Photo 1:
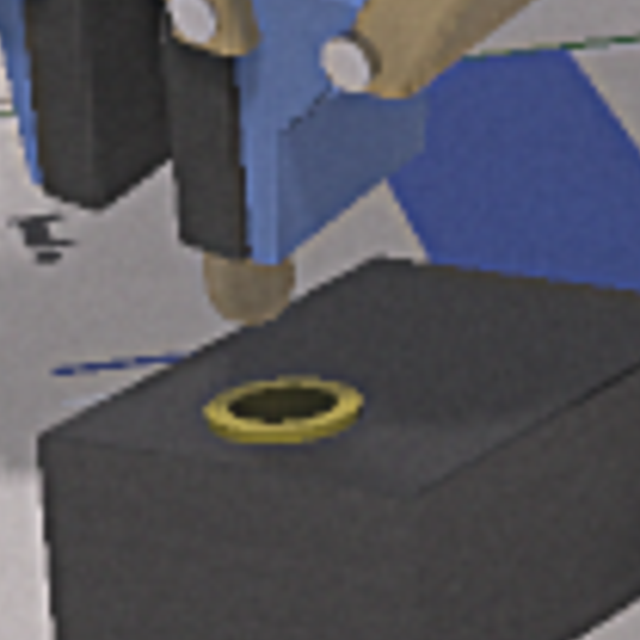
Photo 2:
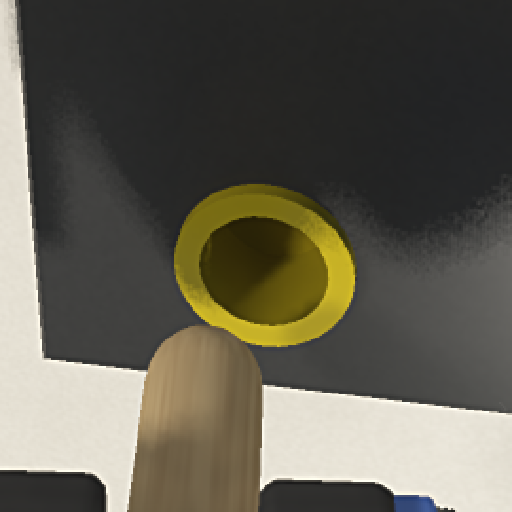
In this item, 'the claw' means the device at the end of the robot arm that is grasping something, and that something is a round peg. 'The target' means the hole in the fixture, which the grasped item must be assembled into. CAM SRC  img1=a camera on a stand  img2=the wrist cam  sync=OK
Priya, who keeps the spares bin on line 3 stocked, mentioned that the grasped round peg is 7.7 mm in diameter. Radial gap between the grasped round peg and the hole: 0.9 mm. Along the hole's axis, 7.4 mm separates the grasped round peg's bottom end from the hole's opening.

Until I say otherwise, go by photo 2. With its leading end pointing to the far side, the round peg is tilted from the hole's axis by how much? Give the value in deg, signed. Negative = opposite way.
-8
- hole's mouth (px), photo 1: (283, 404)
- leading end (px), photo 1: (252, 318)
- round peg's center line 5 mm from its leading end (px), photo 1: (248, 267)
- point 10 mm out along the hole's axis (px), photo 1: (276, 293)
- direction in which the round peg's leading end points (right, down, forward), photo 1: [0.14, 0.79, 0.59]
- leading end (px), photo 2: (207, 339)
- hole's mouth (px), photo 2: (263, 272)
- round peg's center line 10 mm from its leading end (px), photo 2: (195, 482)
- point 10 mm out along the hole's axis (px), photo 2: (241, 374)
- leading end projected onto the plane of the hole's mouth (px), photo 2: (226, 266)
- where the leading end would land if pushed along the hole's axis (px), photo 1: (257, 400)
